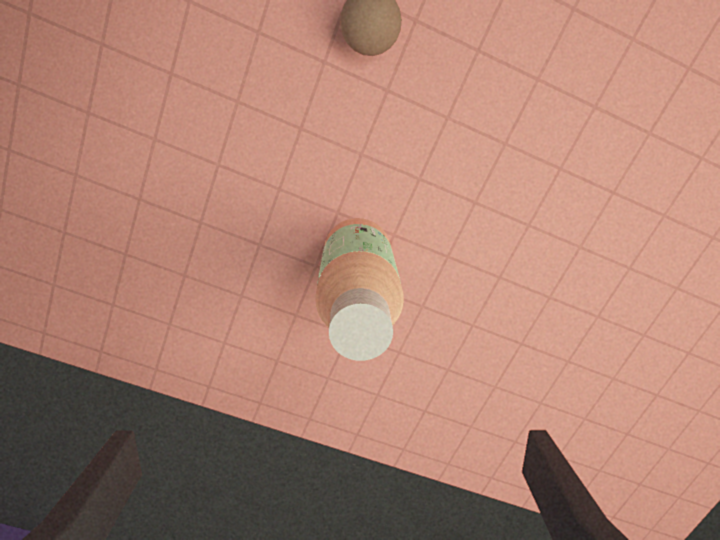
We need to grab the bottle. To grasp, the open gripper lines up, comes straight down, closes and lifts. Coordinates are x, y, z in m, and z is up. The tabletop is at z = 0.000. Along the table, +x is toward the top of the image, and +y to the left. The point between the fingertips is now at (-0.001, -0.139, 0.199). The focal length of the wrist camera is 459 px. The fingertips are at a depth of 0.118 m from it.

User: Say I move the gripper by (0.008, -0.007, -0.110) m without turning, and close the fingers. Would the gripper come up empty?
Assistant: Yes
